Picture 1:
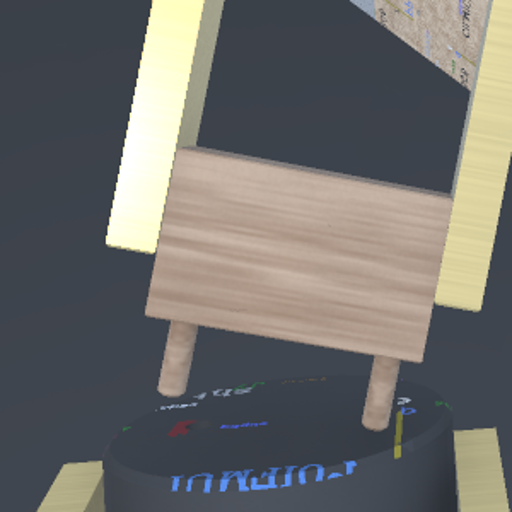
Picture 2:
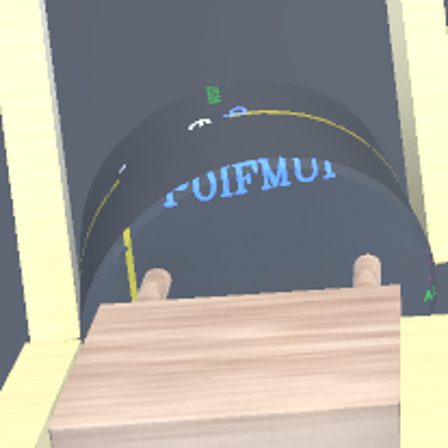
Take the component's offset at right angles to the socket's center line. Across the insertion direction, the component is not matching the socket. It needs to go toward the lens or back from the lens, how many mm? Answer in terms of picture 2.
Back from the lens, 15.6 mm.

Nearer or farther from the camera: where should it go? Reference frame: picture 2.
farther

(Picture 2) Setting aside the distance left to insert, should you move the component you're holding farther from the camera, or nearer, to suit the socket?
Farther

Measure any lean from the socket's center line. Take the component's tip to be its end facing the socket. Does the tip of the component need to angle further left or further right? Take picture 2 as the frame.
Further left

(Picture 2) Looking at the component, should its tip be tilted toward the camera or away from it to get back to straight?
toward

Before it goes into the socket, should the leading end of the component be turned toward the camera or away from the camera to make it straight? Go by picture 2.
toward

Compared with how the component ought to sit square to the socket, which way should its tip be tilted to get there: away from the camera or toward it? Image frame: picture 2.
Toward it

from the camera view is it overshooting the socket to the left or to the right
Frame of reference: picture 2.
to the right

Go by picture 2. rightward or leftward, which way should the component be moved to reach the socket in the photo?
leftward
